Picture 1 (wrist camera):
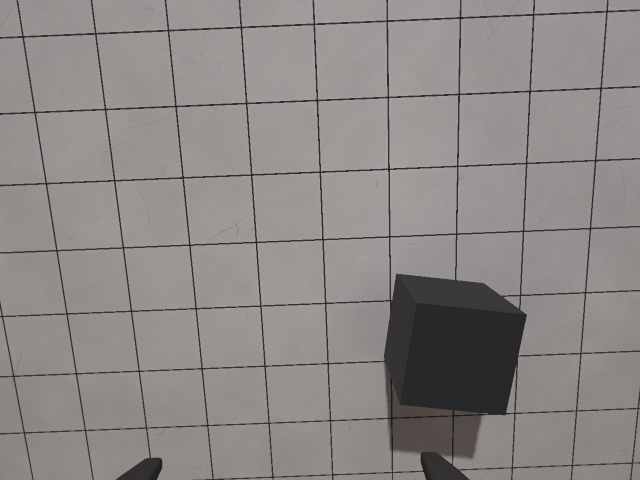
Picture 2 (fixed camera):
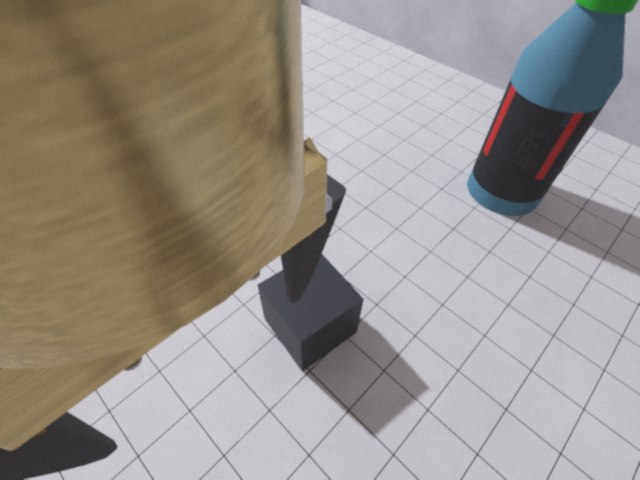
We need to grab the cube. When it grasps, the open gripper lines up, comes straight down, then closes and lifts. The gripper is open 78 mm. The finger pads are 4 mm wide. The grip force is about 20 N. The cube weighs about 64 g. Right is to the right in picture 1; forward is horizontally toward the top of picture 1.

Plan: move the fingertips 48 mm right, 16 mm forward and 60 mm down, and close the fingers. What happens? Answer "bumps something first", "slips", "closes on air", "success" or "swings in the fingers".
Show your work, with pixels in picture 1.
Open fingertips: [320, 334] and [499, 330]
Their height above the table: 17 mm
Way in: clear.
The fingers overlap it by 25 mm from their tips.
Width at the pads: 41 mm
Once gripped, the pads press on it head-on.
Weight: about 64 g
Center of mass: [445, 338], 1 mm horizontally from the middle of where it's gripped
The pads can hold that.
Answer: success

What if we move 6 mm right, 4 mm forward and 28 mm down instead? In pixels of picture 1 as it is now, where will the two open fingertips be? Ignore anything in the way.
[205, 399] and [418, 394]

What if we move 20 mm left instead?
[96, 462] and [354, 457]
